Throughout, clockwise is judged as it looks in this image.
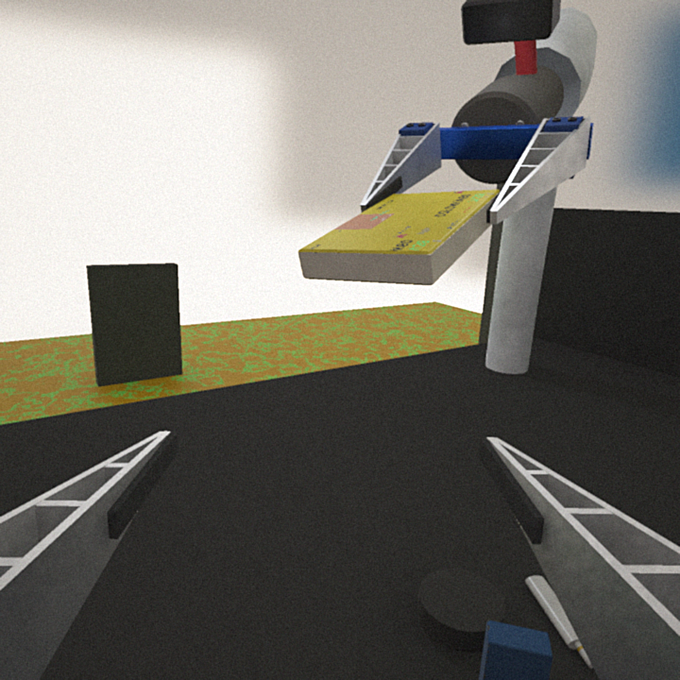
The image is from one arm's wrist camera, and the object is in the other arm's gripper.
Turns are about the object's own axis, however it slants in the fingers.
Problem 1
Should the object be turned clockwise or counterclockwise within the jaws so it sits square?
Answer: Clockwise

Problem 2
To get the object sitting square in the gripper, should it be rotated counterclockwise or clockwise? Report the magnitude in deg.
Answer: Clockwise, 4°
